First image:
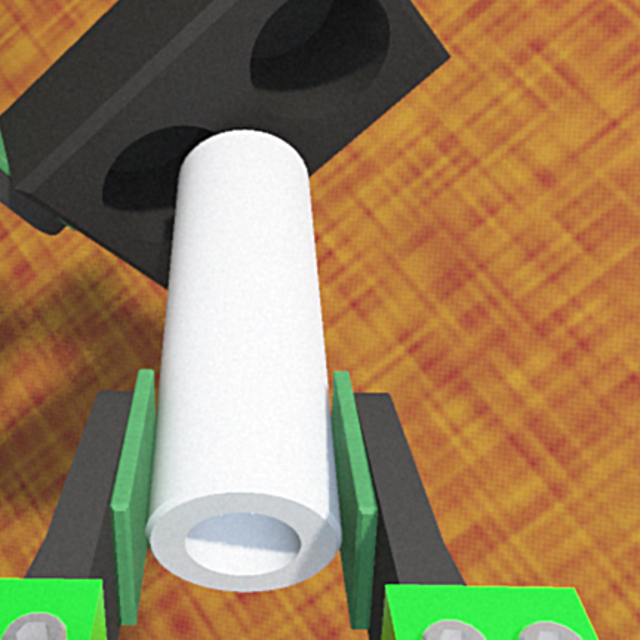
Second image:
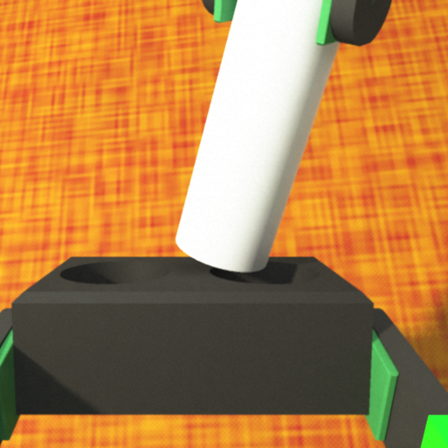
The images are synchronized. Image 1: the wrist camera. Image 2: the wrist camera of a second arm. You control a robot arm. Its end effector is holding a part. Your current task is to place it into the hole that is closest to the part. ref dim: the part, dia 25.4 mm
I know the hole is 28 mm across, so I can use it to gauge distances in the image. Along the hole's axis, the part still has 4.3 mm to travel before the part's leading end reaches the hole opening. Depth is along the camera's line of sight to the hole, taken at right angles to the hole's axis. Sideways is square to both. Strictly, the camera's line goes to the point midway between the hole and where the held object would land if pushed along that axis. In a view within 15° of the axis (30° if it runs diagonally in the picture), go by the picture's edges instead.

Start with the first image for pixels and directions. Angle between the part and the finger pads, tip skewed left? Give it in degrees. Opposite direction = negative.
0
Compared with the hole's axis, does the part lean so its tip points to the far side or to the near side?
far side
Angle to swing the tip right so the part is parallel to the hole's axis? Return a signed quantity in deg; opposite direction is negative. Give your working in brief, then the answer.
Tip at (243, 185)
50 mm back along its center line: (243, 383)
If it were straight, that would be at (349, 373)
The difference has a component of 98.5 px left
At about 6.54 px/mm, that's 98.5 / 6.54 = 15.1 mm
Its tail end leans asin(15.1 / 50) = 18° that way, so its tip points right
Final answer: -18
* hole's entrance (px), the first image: (172, 186)
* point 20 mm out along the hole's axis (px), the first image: (202, 251)
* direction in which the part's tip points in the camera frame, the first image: [0.03, -0.65, 0.76]
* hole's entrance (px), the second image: (263, 271)
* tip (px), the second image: (221, 249)
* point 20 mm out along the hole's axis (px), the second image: (265, 193)
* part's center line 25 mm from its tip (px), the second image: (247, 161)
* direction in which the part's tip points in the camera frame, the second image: [-0.25, 0.91, 0.32]
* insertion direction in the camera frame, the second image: [0.00, 0.99, 0.12]
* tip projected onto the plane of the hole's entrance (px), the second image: (221, 265)
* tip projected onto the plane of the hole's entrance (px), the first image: (236, 172)
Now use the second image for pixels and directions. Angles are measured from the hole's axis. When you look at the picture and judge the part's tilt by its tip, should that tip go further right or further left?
The tip should go further right.
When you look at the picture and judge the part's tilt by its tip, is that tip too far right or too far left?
The tip is too far left.
